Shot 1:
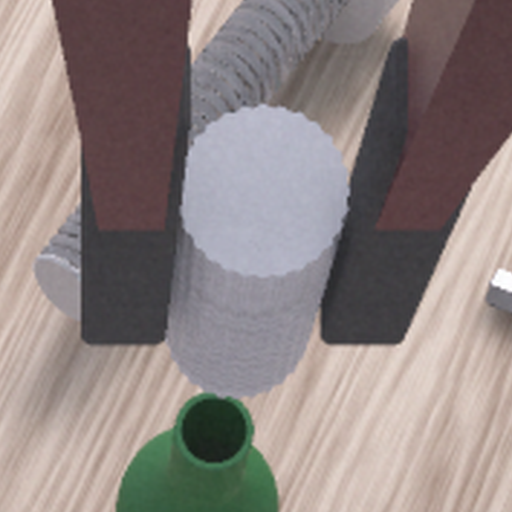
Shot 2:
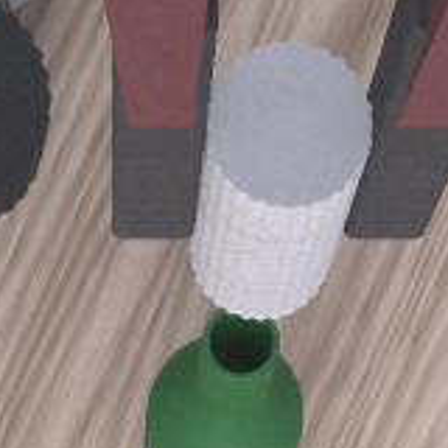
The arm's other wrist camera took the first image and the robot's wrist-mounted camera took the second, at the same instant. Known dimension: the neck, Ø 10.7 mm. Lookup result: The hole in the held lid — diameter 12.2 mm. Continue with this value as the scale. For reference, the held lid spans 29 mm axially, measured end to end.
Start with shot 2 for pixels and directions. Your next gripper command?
It's lined up and straight, so slide it straight on.

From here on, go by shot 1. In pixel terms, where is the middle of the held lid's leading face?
(236, 325)

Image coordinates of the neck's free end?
(214, 430)

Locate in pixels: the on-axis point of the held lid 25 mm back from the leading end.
(259, 210)

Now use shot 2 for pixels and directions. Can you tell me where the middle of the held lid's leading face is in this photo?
(260, 249)

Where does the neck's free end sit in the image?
(241, 341)

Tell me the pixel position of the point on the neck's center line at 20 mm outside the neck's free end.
(254, 281)

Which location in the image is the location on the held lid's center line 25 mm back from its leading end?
(285, 142)

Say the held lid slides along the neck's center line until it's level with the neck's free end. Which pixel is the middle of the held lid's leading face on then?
(240, 344)

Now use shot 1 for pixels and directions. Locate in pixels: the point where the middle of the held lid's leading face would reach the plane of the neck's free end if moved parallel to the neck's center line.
(215, 427)
